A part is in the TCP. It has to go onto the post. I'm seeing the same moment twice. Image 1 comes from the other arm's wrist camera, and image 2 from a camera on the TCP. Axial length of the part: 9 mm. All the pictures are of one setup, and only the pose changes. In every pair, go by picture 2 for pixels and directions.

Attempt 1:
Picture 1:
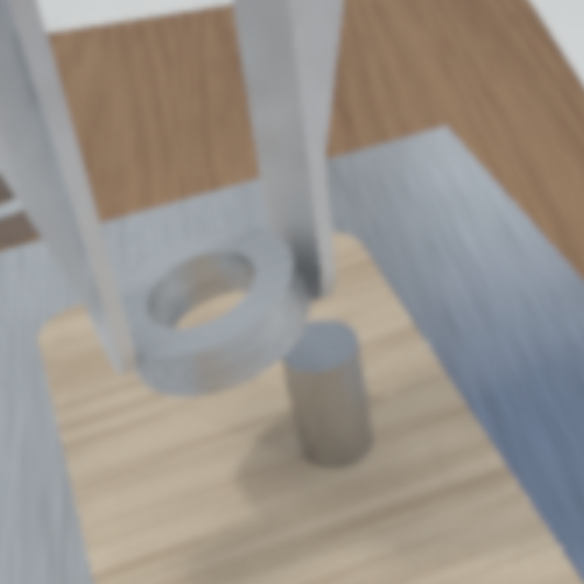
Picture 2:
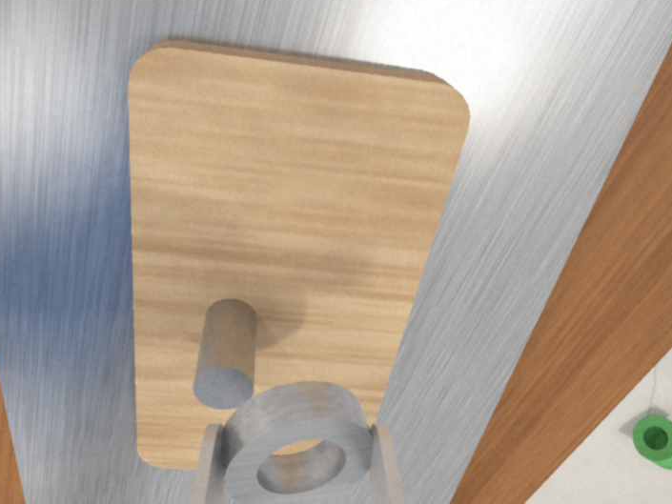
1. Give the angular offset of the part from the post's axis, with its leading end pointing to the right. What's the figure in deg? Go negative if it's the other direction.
-9.6

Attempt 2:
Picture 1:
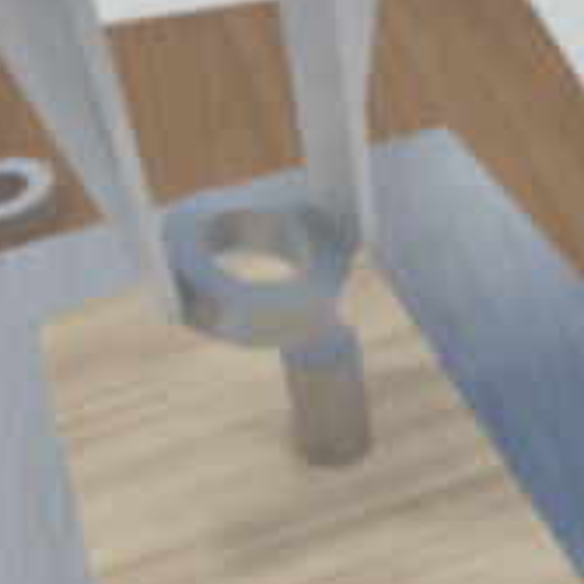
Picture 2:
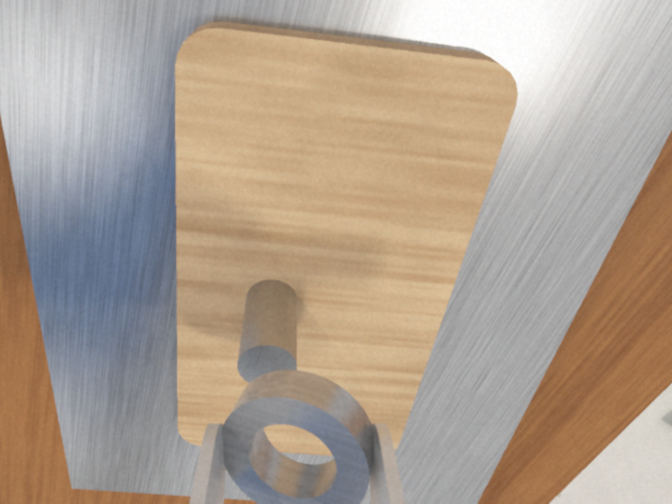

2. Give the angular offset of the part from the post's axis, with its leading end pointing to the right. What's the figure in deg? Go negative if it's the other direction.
16.0

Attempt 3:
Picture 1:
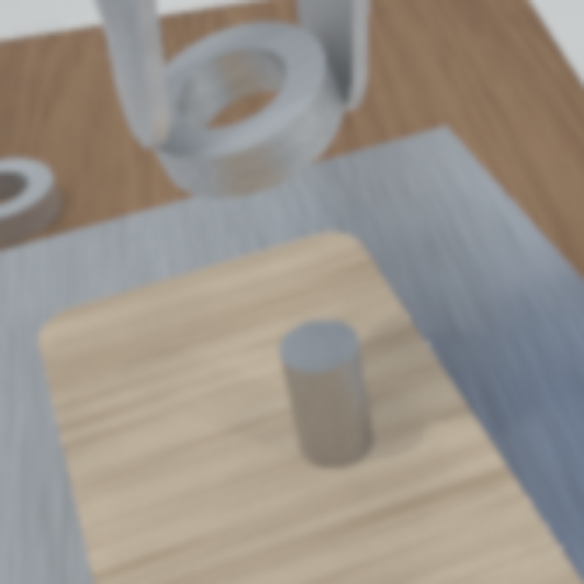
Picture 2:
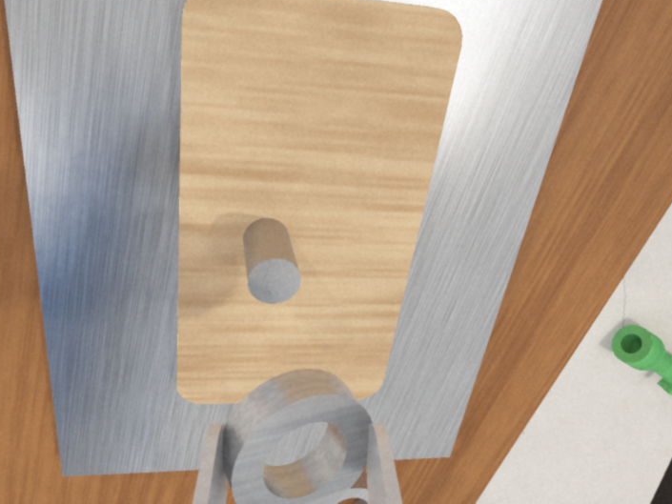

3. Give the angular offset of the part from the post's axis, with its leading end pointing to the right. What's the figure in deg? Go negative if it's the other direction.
-14.9

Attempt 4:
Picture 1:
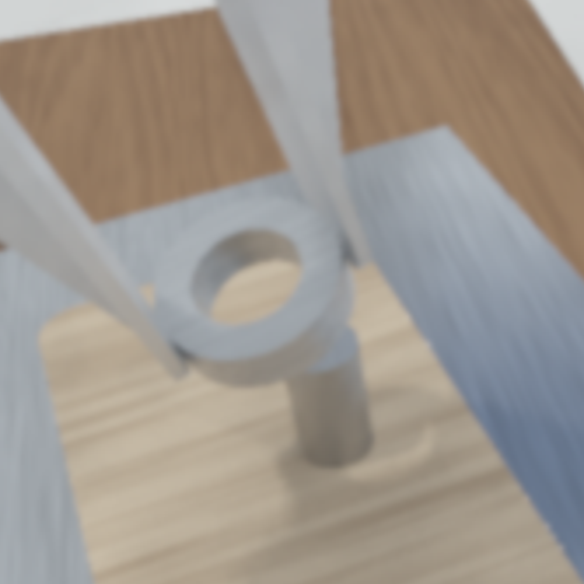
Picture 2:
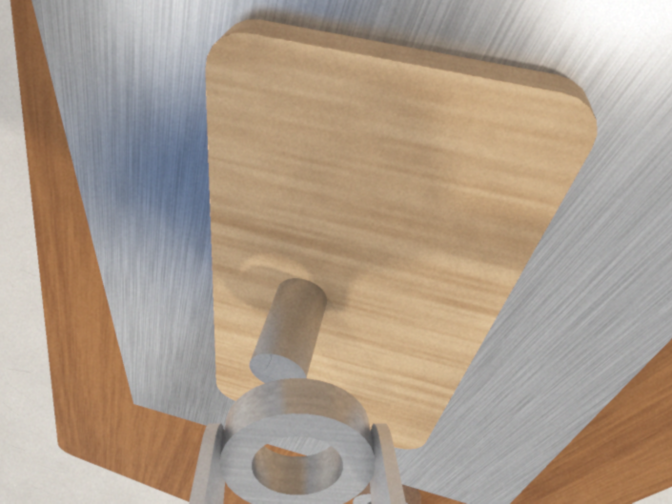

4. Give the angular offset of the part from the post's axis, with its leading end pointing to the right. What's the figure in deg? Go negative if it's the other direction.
-12.0
